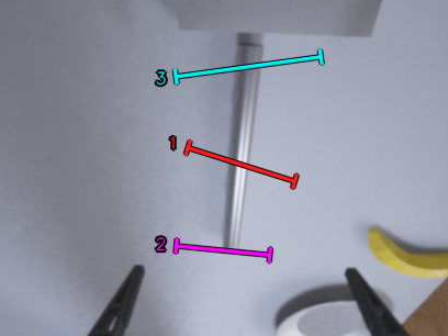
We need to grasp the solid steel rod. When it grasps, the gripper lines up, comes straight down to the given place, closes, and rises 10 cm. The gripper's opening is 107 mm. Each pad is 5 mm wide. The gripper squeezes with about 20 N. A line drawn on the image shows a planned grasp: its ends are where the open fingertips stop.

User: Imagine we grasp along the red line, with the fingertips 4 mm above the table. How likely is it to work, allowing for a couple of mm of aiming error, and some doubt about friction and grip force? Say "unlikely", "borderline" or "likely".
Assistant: likely
